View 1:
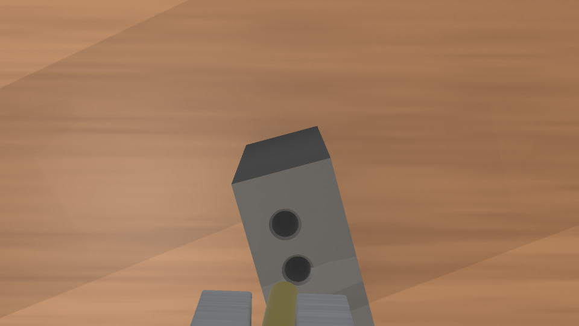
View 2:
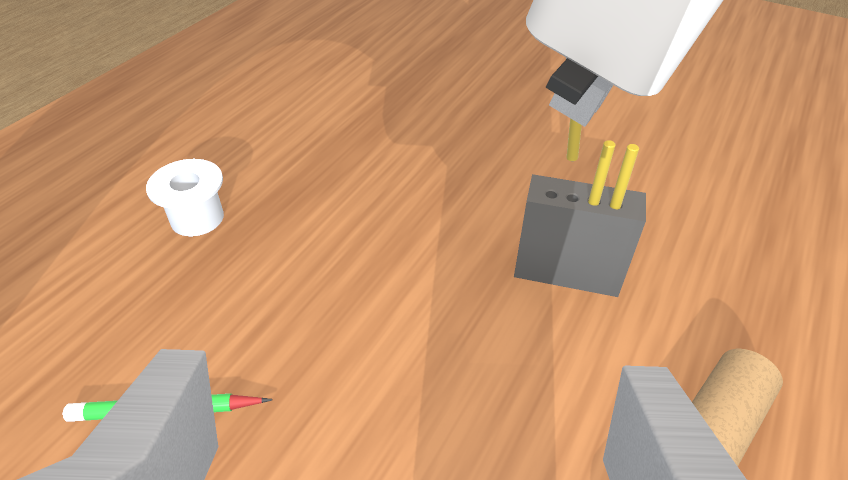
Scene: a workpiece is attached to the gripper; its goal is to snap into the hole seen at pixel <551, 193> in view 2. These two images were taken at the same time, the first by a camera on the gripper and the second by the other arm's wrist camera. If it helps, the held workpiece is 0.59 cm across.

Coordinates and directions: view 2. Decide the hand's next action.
Tilt the workpiece's rear end 5 degrees to the right, pivoting on its tip. Shift the workpiece 0.007 m to the left and 0.002 m away from the viewer. Then push it straight in.
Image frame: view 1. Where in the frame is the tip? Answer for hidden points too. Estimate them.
[284, 295]
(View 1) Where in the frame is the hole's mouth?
[285, 224]
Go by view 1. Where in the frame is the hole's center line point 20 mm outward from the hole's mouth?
[285, 250]
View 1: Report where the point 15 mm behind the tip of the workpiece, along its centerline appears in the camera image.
[280, 319]
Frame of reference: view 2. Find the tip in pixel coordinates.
[572, 158]
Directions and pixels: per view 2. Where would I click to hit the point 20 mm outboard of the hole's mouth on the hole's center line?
[557, 165]
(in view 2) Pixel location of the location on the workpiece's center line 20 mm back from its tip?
[575, 125]
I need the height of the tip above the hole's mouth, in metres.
0.027 m
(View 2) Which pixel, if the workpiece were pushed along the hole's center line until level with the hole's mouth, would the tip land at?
[563, 198]
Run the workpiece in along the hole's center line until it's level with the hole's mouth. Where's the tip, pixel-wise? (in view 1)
[284, 252]
